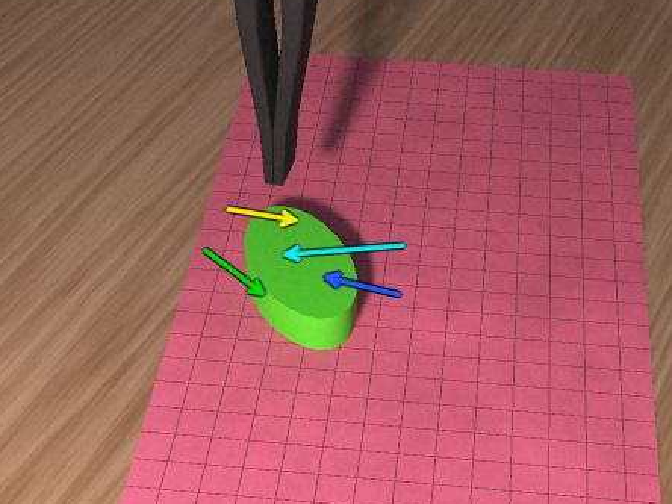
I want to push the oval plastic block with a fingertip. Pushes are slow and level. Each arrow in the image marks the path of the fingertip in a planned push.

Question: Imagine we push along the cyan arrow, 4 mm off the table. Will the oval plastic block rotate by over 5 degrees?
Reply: Yes
